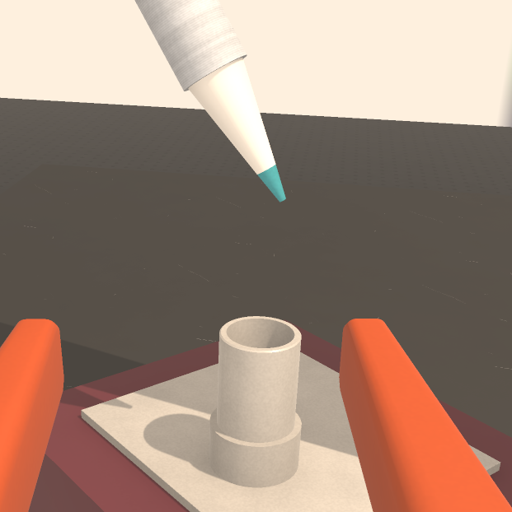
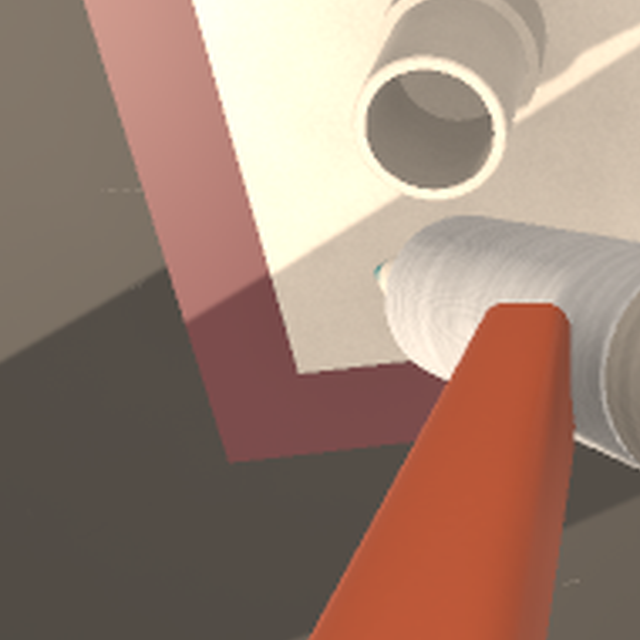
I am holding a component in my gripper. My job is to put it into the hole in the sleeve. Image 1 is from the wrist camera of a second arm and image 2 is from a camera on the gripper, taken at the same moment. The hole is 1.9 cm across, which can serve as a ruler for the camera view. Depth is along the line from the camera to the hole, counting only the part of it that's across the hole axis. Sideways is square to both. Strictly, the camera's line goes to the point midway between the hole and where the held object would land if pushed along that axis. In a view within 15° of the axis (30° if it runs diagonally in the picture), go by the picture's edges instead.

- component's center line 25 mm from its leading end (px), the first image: (237, 114)
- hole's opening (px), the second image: (429, 130)
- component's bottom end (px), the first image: (282, 200)
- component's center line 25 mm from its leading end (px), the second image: (437, 288)
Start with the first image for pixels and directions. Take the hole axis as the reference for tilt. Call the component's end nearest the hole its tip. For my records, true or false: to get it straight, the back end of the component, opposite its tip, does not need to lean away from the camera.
True
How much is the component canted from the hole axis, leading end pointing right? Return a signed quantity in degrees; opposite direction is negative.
31
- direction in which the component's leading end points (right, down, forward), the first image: [0.48, 0.86, 0.17]
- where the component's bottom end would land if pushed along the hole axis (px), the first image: (274, 331)
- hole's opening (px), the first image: (260, 332)
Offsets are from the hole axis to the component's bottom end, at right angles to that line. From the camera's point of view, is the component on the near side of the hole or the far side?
The far side.
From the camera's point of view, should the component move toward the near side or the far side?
Toward the near side.
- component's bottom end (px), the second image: (381, 271)
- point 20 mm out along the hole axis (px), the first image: (264, 265)
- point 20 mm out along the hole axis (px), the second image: (408, 185)
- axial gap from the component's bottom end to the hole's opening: 37.9 mm
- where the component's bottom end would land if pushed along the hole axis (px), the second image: (425, 157)
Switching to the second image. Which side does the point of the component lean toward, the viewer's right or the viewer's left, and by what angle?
The viewer's left, 15°
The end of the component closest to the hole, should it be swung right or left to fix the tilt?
It should be swung right.
